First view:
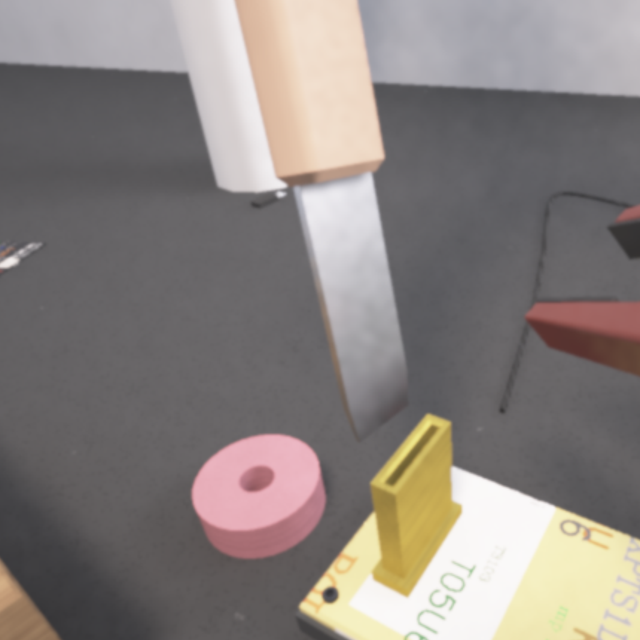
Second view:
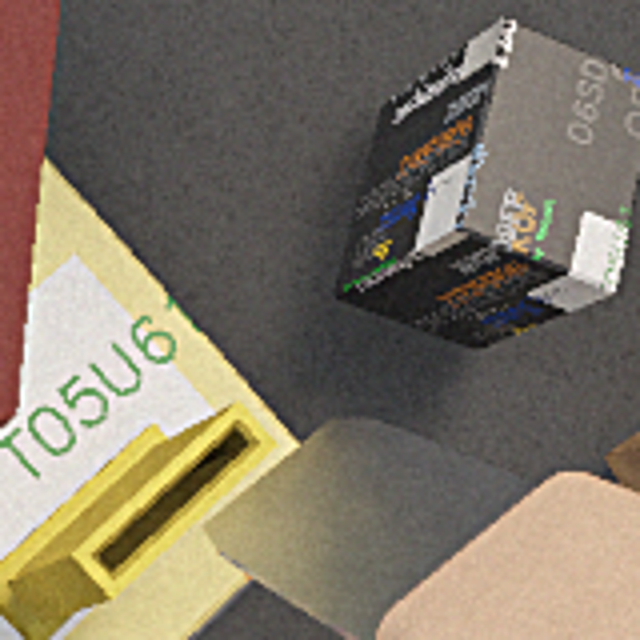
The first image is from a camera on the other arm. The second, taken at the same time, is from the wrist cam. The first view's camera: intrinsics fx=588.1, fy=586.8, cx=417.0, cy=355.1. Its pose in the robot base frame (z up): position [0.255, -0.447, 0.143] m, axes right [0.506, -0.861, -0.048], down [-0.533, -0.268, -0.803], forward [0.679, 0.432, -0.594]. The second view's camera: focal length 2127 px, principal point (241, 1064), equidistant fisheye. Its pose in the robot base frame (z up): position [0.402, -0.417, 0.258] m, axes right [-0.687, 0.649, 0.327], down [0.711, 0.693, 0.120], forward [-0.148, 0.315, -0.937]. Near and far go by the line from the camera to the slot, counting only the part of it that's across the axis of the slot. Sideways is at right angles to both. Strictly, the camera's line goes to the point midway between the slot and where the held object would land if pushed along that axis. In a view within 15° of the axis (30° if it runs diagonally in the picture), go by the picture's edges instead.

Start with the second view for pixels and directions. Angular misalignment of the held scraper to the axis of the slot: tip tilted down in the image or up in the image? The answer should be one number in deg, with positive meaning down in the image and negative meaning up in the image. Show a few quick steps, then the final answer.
Tip at (269, 473)
50 mm back along its center line: (491, 586)
If it were straight, that would be at (486, 387)
The difference has a component of 187.2 px down in the image
At about 12.64 px/mm, that's 187.2 / 12.64 = 14.8 mm
Its back end leans asin(14.8 / 50) = 17° that way, so its tip points up in the image
So: -17
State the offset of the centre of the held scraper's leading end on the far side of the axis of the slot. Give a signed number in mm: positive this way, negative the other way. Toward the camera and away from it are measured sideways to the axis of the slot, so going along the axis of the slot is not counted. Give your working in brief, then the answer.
The second view: tip at (269, 473), slot at (176, 498)
The first view: tip at (384, 422), slot at (412, 451)
Let g be the gap along the axis, d the offset away from the second view's camera, and s the offset downward in the second view
s ≈ 1.4 mm
In the second view it looks 9.5 mm out along the axis: 0.33 g + 0.95 d - 0.01 s = 9.5
In the first view it looks 6.4 mm out along the axis: 0.7 g - 0.43 d + 0.57 s = 6.4
Solving: g = 11.7 mm, d = 6.0 mm
So: 6.0
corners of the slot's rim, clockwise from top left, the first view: (430, 421), (439, 424), (392, 484), (383, 480)
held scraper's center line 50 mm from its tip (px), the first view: (335, 180)
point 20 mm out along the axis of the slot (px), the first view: (407, 383)
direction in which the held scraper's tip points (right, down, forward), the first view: [0.16, 0.93, 0.33]
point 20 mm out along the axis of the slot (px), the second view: (239, 470)
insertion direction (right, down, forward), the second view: [-0.33, -0.12, 0.94]
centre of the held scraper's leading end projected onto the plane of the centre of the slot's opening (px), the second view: (231, 489)
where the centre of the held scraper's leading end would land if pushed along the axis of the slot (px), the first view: (388, 461)
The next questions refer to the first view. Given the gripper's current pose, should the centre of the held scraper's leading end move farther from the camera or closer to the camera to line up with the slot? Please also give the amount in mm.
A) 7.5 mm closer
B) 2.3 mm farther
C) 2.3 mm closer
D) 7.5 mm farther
B
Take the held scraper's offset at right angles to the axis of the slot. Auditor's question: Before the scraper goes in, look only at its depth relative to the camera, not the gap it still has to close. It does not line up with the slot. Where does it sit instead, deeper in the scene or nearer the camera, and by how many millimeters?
Nearer the camera, 2.3 mm
